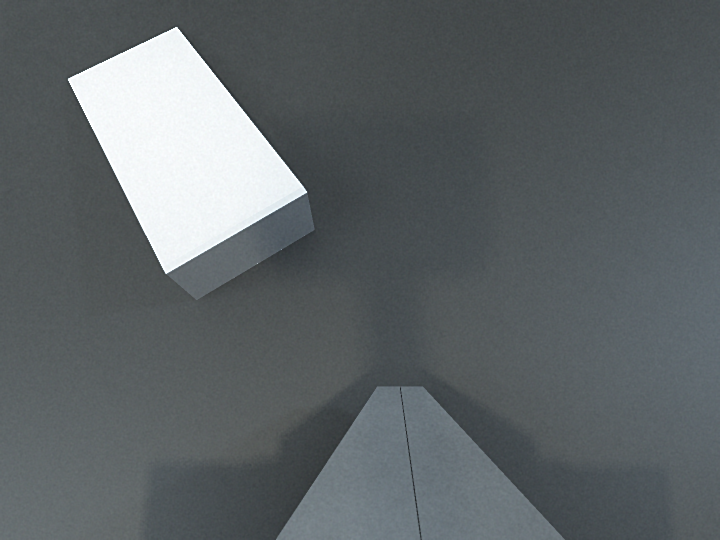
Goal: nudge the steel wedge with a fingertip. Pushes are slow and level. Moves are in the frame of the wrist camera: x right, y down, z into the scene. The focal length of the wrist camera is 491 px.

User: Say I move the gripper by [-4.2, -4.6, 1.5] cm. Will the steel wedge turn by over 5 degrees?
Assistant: No
